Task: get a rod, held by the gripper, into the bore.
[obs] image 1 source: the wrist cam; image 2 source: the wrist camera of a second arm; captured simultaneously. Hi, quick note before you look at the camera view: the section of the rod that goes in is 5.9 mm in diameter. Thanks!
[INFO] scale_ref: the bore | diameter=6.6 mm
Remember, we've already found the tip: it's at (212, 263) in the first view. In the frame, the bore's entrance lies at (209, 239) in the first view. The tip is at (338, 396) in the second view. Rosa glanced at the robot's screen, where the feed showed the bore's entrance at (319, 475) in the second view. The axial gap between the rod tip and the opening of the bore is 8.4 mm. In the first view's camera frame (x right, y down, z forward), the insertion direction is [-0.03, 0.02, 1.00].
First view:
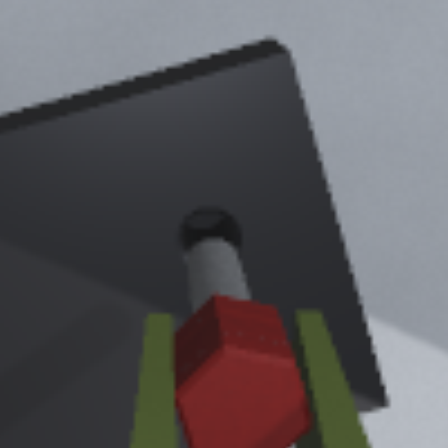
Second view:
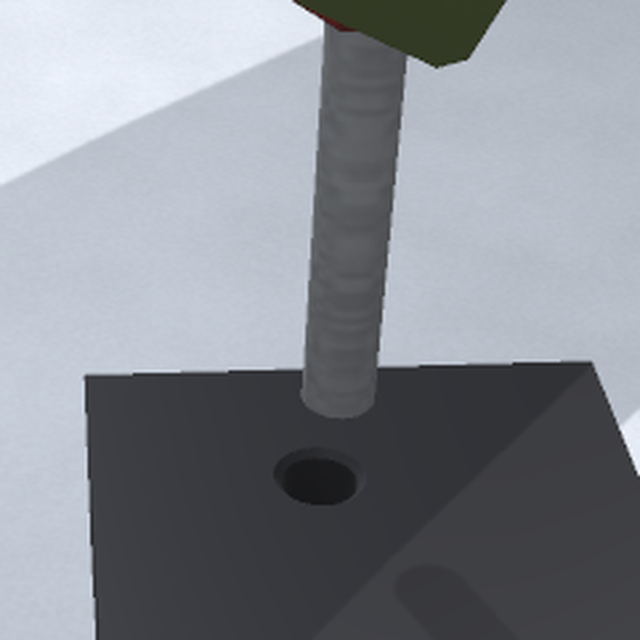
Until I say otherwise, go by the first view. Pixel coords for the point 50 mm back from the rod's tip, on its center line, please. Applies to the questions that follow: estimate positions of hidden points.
(243, 411)
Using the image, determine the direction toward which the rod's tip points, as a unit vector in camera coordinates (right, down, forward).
[-0.03, 0.02, 1.00]
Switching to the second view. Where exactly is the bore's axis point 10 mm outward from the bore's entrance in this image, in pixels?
(326, 379)
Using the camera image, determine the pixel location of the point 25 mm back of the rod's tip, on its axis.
(360, 114)
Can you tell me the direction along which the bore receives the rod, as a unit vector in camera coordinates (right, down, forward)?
[-0.06, 0.72, 0.69]
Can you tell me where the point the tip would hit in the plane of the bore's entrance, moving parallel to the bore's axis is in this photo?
(331, 477)
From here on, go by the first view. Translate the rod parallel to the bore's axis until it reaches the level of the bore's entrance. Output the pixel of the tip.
(209, 247)
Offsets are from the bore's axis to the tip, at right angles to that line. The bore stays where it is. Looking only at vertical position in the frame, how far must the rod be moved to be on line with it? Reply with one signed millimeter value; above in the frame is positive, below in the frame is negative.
+1.0 mm
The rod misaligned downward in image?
Yes
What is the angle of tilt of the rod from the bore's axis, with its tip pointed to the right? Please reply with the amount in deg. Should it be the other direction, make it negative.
0.0
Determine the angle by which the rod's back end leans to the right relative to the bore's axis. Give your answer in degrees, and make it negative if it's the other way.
0.0
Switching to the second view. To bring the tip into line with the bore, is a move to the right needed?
no
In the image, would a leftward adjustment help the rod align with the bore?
Yes
